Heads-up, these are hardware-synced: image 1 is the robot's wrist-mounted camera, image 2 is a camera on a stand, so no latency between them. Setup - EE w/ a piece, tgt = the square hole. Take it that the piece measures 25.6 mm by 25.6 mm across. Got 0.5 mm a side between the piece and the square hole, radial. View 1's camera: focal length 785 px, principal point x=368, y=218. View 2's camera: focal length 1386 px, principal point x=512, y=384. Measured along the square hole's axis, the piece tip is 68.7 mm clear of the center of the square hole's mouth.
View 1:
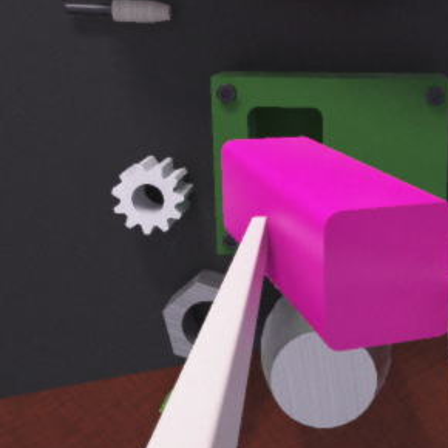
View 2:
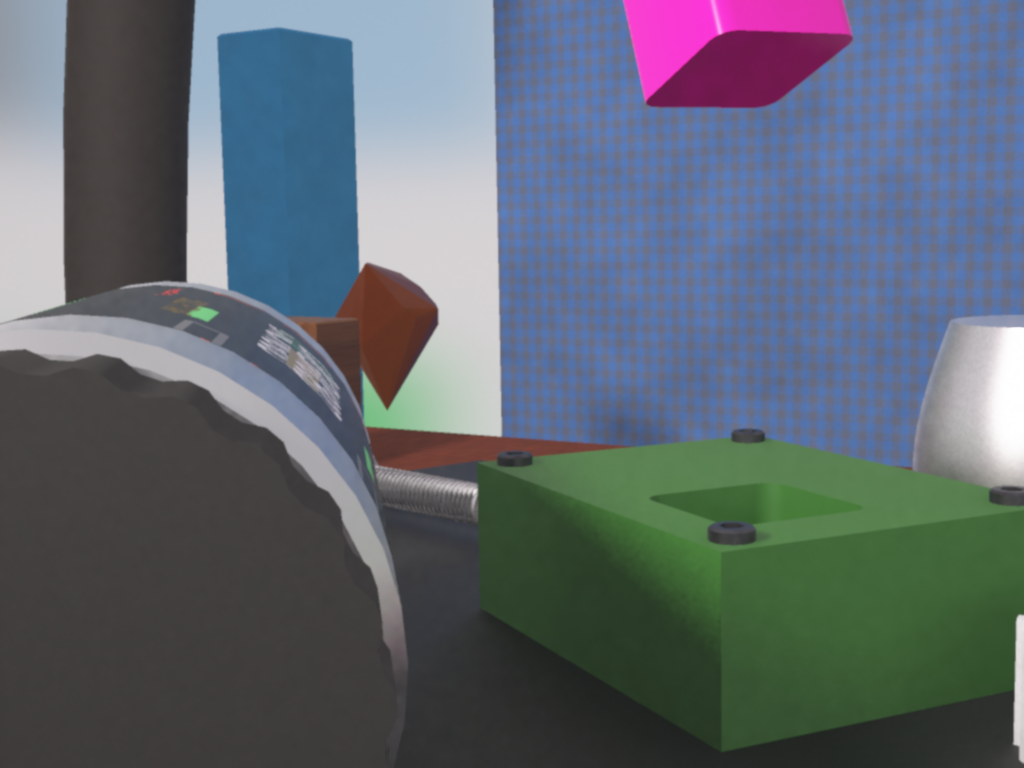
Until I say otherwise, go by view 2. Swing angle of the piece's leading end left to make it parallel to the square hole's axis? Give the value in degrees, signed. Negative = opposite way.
12
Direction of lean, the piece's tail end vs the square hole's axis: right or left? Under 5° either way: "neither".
Left
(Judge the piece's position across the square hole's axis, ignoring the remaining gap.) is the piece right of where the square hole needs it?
no
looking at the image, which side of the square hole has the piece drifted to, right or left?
left
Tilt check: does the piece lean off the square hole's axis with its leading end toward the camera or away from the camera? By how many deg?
Toward, 17°
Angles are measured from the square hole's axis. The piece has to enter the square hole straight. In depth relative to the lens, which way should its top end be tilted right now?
Toward the lens
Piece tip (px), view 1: x=269, y=185
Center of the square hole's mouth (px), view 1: x=285, y=144
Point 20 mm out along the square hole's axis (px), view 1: x=280, y=154
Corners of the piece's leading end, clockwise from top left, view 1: x=221, y=140, x=314, y=136, x=314, y=226, x=224, y=234
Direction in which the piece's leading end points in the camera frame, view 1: [-0.38, -0.23, 0.90]
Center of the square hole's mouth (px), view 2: x=753, y=502
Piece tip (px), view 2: x=747, y=71
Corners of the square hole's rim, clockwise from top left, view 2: x=640, y=496, x=772, y=481, x=872, y=508, x=731, y=527
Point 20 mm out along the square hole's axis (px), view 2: x=753, y=380
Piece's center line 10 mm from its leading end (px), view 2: x=733, y=14
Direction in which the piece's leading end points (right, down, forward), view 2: [0.18, 0.96, -0.21]
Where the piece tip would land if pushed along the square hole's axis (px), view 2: x=746, y=501
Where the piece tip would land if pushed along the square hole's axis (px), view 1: x=289, y=143
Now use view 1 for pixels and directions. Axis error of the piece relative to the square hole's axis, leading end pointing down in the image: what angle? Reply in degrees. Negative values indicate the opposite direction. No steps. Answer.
0
